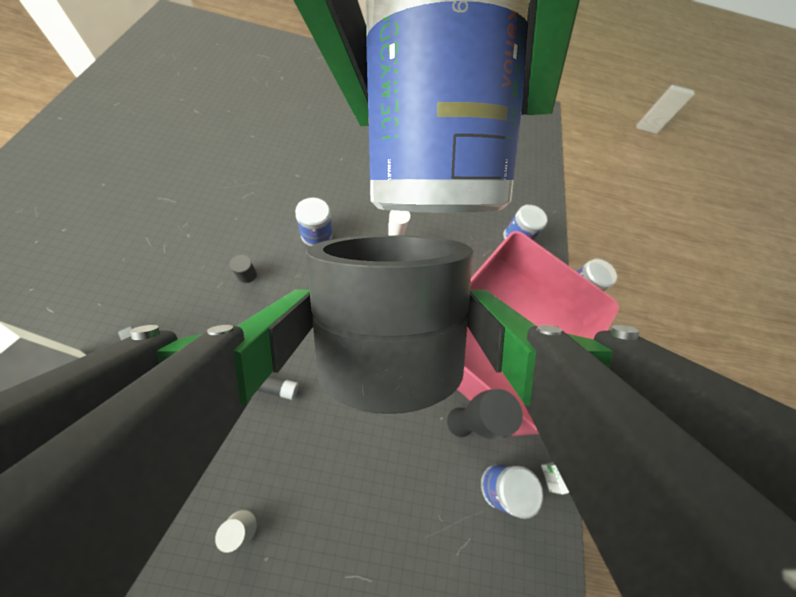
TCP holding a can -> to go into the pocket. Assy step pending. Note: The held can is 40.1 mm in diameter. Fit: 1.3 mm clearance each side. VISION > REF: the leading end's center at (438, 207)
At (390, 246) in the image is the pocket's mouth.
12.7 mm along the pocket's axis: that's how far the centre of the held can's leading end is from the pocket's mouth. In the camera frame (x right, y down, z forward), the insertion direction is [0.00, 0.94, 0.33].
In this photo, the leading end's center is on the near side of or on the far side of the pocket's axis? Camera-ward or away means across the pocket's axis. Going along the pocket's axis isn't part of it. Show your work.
Leading end at (438, 207), pocket at (390, 246)
Gap along the axis ≈ 12.7 mm
Pushed straight in, it lands at (437, 250)
Its miss has a component of 2.9 px to the near side
Scale that way ≈ 0.59 px/mm
Offset = 2.9 / 0.59 = 4.9 mm
Final answer: near side
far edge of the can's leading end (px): (435, 204)
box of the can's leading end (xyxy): [378, 204, 502, 212]
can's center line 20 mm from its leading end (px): (442, 132)
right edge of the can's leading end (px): (500, 207)
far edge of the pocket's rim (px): (393, 236)
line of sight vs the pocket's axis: 80°
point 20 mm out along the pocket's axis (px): (389, 181)
